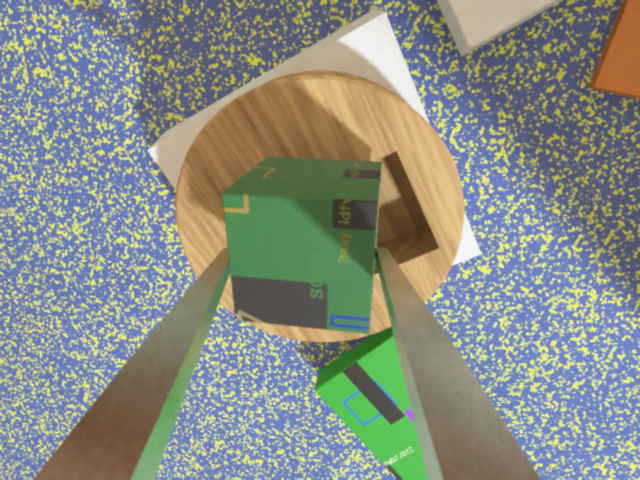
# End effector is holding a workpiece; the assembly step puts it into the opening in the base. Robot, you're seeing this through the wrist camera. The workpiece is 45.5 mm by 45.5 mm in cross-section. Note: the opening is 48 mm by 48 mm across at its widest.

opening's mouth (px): [366, 225]
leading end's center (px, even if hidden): [323, 213]
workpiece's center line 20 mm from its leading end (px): [314, 232]
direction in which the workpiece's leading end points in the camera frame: [0.16, -0.41, 0.90]
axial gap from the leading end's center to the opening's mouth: 4.2 mm
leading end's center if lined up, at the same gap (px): [366, 229]
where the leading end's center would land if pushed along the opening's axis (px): [323, 209]

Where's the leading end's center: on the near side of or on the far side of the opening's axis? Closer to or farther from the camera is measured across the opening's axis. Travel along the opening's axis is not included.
near side

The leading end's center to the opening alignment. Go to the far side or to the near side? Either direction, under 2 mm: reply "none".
far side

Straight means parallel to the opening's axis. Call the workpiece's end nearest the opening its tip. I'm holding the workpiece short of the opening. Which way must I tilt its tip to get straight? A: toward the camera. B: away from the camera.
A

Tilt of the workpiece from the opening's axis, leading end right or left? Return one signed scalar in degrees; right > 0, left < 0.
7

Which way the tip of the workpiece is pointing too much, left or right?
It points too much to the right.

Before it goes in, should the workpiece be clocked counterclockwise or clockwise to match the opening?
counterclockwise

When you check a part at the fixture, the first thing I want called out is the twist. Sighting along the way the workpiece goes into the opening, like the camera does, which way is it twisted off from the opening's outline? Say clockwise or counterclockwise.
clockwise
